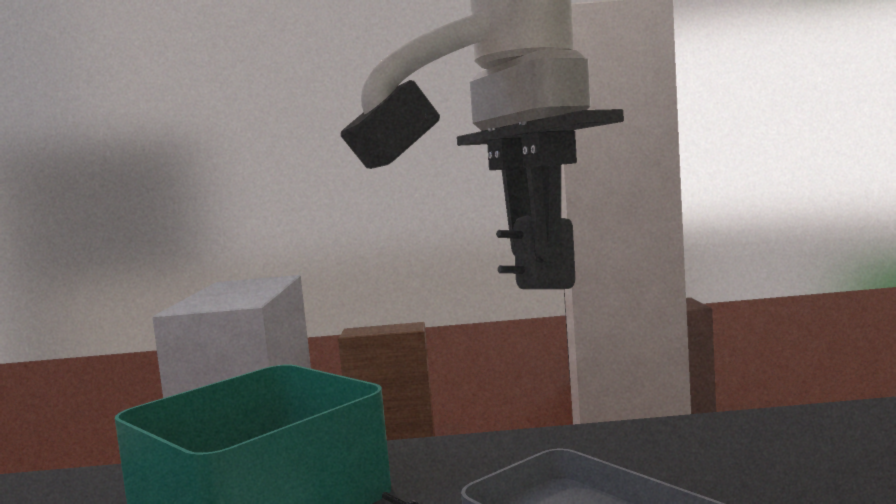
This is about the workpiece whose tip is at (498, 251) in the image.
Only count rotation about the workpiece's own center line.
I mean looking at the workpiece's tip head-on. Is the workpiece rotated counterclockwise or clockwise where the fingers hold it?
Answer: counterclockwise

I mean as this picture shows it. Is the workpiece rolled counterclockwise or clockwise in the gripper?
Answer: counterclockwise
